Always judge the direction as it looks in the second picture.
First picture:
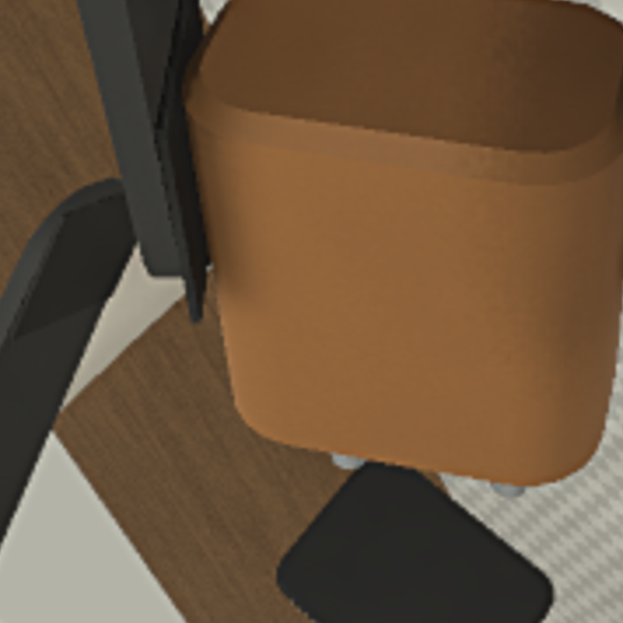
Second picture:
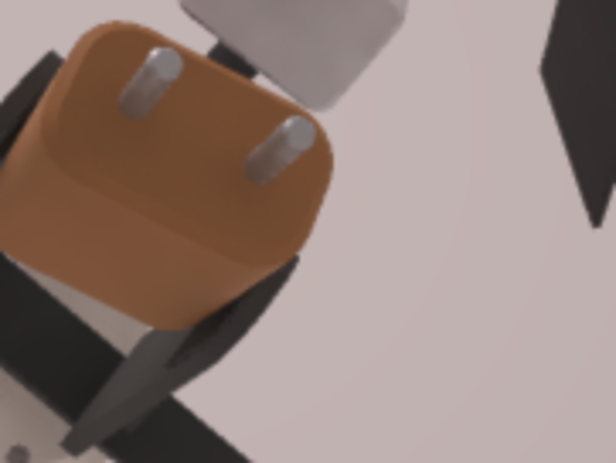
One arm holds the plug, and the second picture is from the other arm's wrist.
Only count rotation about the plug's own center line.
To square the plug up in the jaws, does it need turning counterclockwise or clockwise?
Clockwise
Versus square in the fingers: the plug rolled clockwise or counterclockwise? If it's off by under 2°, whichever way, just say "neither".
Counterclockwise
